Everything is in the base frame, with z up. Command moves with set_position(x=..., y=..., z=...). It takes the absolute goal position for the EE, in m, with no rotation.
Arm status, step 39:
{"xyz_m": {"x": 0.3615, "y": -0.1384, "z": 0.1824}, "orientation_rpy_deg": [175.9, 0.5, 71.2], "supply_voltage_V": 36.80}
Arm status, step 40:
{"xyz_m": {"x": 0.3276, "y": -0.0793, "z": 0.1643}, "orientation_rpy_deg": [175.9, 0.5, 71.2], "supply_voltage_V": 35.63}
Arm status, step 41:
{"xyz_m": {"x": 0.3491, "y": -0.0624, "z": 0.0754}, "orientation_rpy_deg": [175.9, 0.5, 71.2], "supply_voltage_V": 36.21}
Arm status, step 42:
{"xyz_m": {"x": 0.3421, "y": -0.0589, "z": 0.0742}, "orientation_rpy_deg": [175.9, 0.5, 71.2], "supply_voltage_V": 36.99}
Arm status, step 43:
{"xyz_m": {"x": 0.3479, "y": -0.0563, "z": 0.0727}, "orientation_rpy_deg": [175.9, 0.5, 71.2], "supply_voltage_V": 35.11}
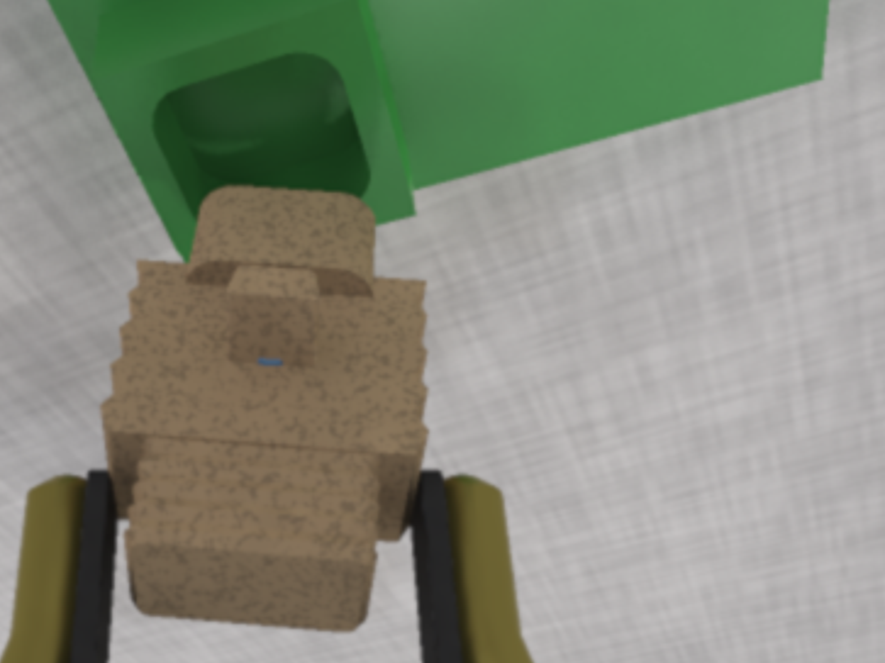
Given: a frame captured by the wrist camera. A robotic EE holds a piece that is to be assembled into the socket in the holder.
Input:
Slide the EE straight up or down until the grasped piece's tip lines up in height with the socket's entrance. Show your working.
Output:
Now at {"x": 0.3479, "y": -0.0563, "z": 0.0727}
Move by {"x": 0.0000, "y": 0.0000, "z": -0.0118}
x: 0.3479 + 0.0000 = 0.3479
y: -0.0563 + 0.0000 = -0.0563
z: 0.0727 - 0.0118 = 0.0609
Answer: set_position(x=0.3479, y=-0.0563, z=0.0609)
